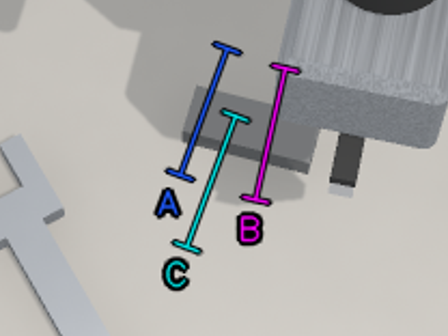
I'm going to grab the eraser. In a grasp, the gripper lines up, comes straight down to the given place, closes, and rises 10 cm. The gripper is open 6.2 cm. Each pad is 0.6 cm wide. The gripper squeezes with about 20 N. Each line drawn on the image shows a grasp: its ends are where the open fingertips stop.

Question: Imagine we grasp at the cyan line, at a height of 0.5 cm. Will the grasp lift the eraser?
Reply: No
